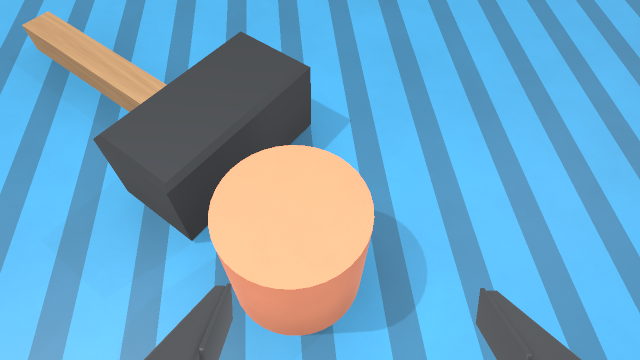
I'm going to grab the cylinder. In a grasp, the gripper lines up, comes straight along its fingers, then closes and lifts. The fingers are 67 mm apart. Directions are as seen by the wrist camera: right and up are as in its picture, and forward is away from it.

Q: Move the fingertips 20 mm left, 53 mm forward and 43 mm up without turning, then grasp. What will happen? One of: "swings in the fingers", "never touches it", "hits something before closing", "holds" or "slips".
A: never touches it

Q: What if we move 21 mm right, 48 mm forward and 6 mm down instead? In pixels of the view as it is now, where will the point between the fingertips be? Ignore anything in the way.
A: (399, 283)
